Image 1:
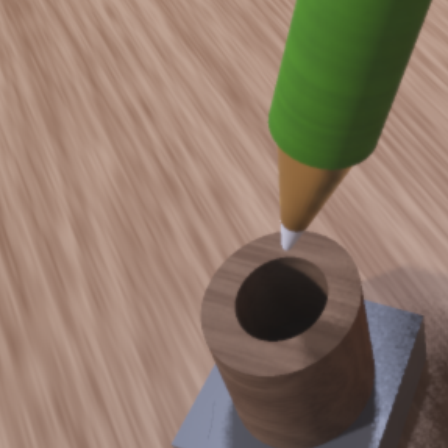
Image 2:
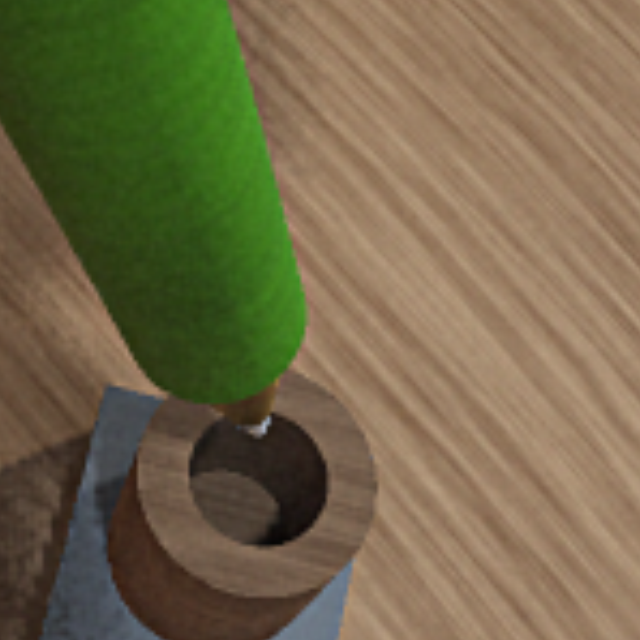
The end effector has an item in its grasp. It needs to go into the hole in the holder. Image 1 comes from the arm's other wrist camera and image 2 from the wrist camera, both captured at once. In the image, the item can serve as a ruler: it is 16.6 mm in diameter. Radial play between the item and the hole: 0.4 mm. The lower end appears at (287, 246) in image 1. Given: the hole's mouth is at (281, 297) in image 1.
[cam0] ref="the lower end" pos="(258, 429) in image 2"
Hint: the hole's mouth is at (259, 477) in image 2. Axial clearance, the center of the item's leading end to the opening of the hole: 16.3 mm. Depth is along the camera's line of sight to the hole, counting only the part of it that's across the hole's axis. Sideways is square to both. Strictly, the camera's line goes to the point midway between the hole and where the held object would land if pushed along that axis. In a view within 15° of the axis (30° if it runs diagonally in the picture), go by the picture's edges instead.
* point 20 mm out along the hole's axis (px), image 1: (263, 233)
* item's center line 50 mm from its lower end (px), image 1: (353, 33)
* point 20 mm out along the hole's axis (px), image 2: (297, 417)
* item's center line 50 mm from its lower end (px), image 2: (180, 228)
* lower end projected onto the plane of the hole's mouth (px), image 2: (230, 477)
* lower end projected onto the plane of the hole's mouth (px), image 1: (300, 297)
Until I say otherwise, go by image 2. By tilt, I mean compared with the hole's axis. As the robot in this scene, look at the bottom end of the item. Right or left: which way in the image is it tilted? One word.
right
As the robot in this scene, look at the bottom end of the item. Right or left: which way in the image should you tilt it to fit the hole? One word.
left
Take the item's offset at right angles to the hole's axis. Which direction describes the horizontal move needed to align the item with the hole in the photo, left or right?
Right
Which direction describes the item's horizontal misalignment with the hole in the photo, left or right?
Left
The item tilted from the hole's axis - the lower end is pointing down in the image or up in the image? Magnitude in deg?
up, 1 deg
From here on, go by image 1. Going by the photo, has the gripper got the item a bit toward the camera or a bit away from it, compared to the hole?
A bit toward the camera, 1.4 mm.
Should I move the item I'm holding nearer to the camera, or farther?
I should move it farther.
